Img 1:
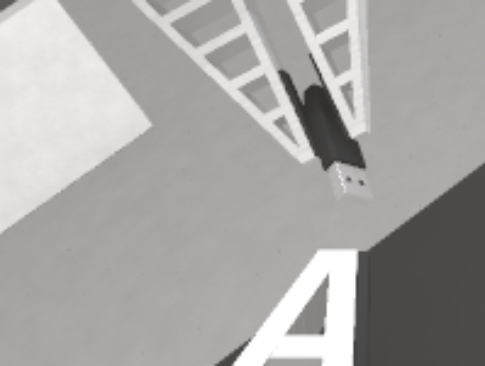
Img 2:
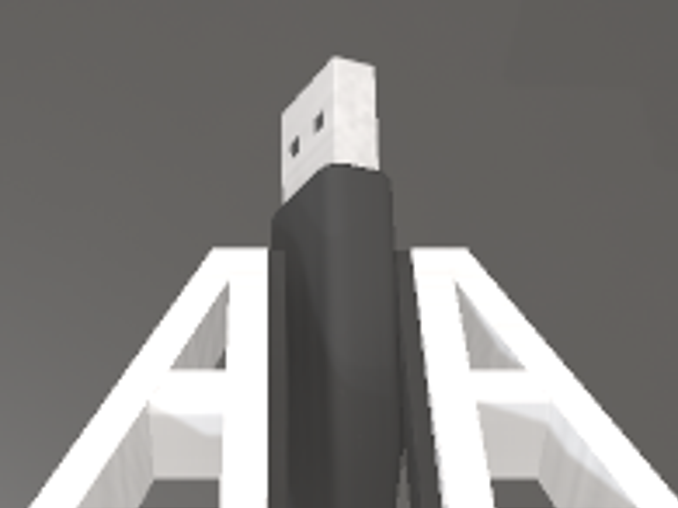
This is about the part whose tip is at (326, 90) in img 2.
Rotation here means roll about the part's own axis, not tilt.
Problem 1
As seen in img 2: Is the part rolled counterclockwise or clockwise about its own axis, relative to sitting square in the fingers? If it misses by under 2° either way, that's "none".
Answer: clockwise
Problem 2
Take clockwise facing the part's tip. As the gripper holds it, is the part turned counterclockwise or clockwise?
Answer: counterclockwise
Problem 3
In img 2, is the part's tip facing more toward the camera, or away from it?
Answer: away
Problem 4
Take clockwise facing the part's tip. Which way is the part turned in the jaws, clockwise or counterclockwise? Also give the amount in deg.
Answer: 24° counterclockwise
